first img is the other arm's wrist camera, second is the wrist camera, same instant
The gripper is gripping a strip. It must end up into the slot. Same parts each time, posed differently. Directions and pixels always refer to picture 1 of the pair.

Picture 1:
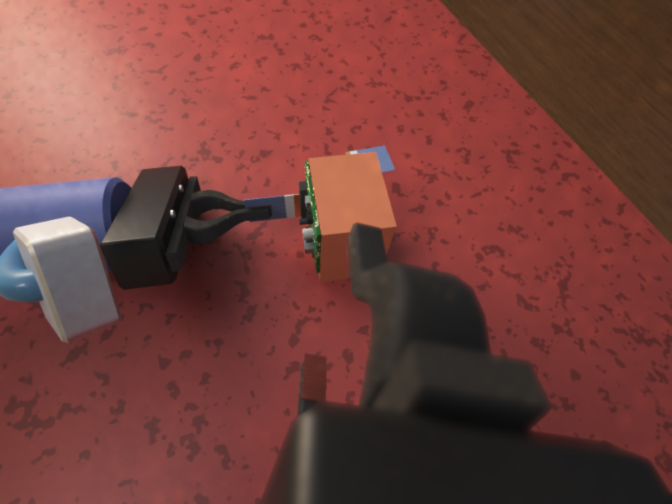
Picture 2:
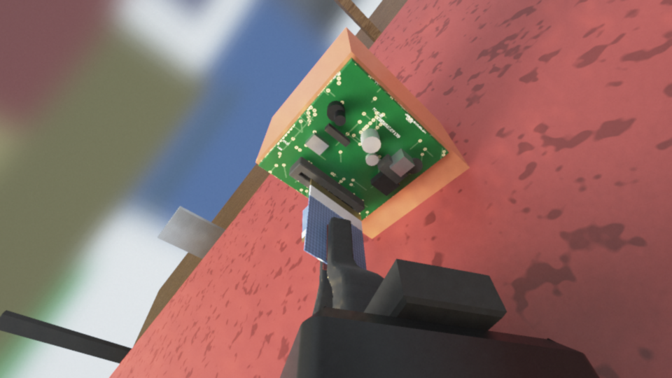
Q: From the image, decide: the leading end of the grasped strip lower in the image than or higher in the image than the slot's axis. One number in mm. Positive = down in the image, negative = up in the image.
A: +2.7

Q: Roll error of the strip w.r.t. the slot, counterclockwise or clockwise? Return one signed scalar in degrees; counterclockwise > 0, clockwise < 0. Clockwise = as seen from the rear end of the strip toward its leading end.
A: -2

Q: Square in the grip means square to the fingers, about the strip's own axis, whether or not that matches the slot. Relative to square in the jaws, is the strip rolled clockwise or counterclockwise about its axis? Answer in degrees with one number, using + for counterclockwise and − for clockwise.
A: -28

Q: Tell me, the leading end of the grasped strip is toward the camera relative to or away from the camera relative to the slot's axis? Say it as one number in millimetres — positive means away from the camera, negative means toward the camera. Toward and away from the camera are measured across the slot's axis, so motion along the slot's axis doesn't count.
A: +3.4

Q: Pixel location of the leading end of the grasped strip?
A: x=300, y=205

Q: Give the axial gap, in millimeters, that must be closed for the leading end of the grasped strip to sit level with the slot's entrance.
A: 0.1 mm

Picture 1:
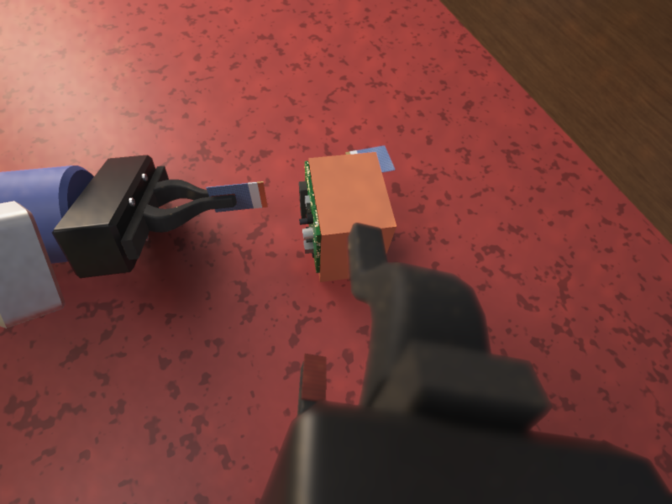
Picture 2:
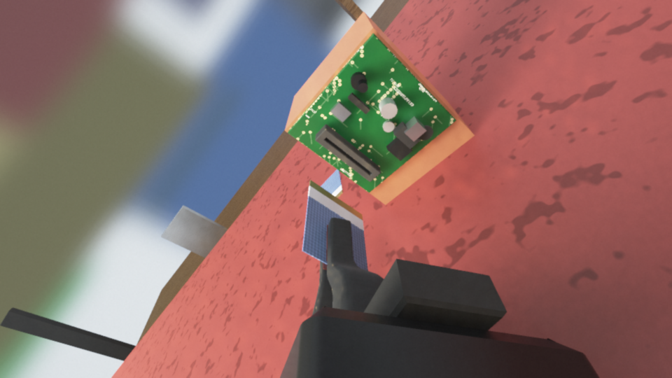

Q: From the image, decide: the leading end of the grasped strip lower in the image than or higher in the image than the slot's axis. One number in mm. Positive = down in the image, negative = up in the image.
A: -7.1

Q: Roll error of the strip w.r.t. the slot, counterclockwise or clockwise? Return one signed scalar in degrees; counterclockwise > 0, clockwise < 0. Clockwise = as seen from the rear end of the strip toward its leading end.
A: +1

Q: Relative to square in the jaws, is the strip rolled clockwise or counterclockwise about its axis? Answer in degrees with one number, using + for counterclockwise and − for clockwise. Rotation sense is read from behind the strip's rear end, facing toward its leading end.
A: -25

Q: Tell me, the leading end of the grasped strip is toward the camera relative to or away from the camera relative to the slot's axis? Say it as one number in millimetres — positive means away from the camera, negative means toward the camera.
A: +4.5

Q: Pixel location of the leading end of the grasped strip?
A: x=265, y=194

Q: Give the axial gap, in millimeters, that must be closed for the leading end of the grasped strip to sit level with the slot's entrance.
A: 22.5 mm

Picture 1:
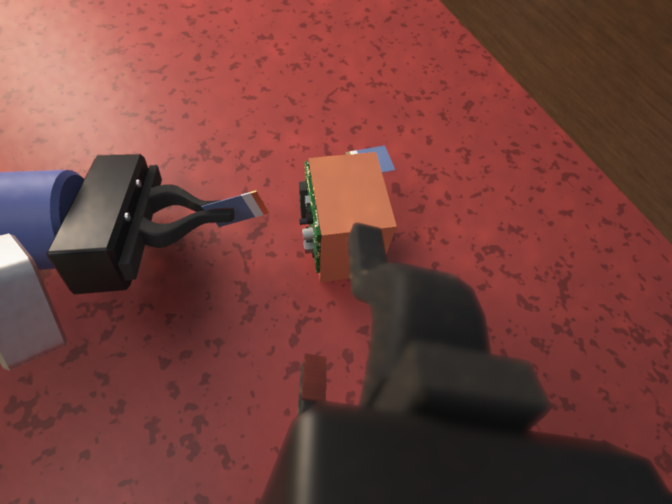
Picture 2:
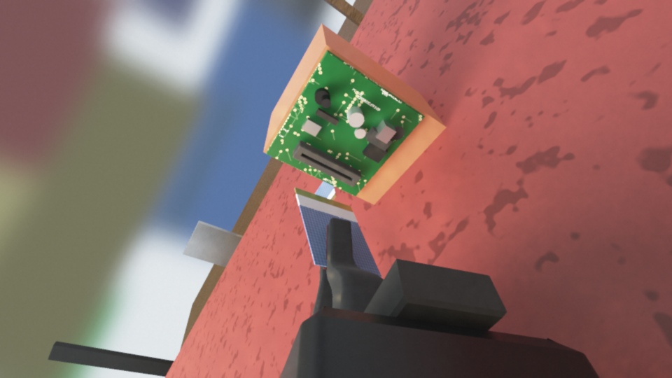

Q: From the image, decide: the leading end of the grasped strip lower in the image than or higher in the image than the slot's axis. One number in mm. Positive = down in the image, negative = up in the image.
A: -2.1

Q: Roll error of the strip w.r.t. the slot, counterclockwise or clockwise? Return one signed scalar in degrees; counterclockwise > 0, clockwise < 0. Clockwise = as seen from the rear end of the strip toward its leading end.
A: -1

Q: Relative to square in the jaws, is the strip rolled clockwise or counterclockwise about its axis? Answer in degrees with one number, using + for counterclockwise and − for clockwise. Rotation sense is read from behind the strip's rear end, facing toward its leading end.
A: -19

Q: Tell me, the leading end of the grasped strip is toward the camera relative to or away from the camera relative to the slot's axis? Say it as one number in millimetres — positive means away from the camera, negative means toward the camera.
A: -3.0

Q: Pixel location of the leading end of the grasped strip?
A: x=263, y=202

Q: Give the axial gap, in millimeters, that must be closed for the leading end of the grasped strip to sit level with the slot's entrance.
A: 24.6 mm

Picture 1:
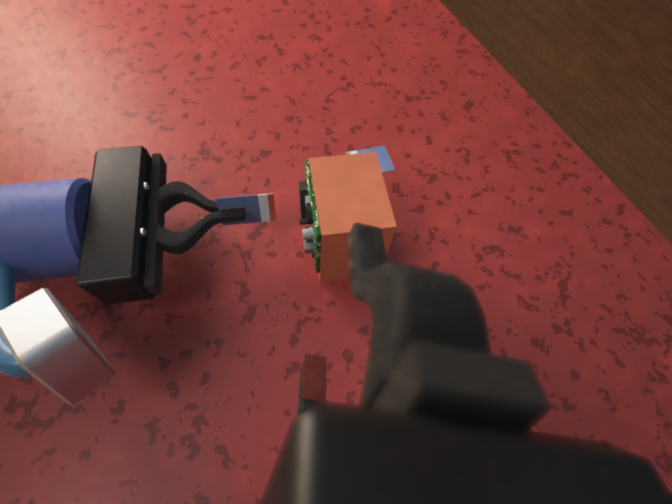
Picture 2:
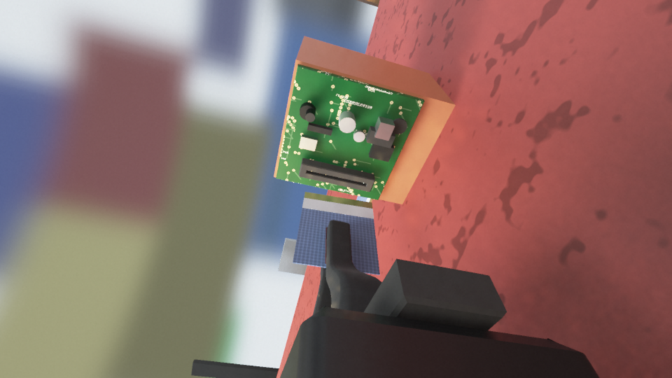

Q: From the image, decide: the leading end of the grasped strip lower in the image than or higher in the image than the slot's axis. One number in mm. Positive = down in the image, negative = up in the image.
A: +2.0

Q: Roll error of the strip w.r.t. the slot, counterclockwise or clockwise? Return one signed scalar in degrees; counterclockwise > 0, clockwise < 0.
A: +5

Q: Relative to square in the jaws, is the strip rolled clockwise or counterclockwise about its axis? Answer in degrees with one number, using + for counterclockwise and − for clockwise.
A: +5

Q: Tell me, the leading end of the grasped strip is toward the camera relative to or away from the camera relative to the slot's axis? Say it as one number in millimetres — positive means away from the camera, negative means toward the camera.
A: -1.8

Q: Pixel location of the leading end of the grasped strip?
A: x=274, y=207

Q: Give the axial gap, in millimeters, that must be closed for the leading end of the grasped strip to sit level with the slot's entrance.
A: 17.3 mm

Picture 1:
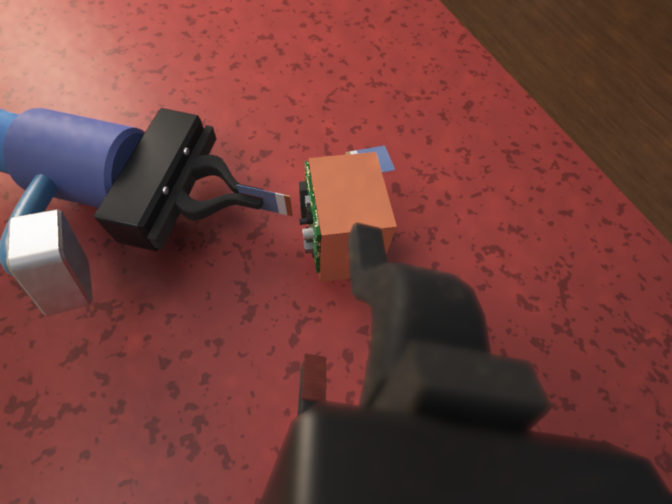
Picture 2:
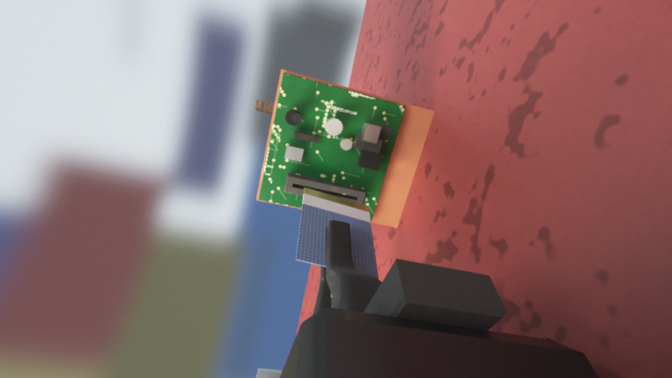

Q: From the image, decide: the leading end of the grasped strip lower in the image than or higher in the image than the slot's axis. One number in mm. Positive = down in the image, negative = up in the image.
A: +2.7

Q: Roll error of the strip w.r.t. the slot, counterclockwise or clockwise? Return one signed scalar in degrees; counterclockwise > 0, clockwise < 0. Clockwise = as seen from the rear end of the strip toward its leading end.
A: -6

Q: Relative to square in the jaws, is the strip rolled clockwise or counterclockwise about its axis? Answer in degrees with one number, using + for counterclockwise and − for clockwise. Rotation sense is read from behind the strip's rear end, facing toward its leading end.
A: -6

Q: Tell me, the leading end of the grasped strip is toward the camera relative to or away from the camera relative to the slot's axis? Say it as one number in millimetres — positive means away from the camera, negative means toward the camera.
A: +3.0

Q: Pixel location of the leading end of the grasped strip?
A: x=291, y=206

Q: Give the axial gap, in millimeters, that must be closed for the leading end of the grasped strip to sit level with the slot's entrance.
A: 6.2 mm
